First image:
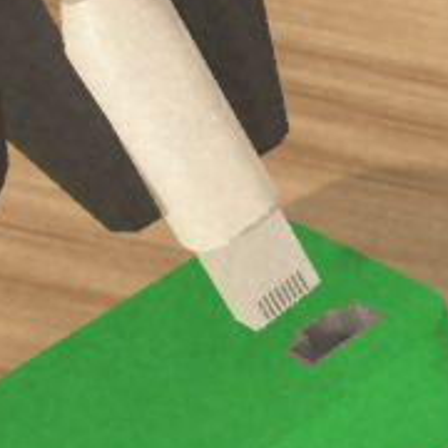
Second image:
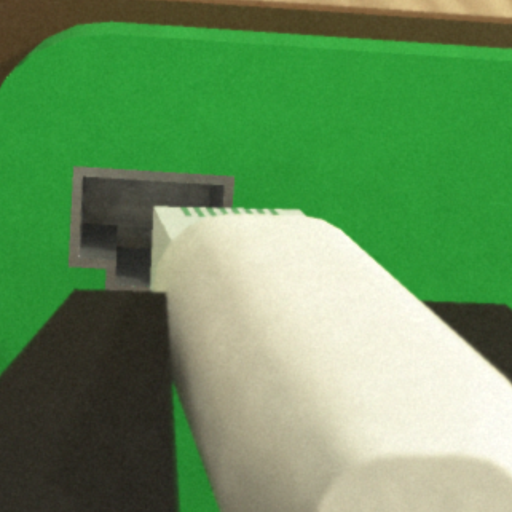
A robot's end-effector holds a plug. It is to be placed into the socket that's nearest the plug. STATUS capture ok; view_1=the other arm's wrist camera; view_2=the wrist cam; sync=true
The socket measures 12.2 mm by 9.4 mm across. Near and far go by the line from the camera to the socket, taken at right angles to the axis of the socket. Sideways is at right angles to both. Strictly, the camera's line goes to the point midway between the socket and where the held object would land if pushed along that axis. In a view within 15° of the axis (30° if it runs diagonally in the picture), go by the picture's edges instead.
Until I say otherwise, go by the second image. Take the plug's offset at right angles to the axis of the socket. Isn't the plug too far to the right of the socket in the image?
Yes

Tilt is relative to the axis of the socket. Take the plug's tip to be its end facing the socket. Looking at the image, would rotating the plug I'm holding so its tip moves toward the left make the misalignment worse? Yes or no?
Yes

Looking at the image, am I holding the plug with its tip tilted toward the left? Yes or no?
Yes

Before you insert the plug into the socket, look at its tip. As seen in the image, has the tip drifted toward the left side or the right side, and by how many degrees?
The left side, 5 degrees
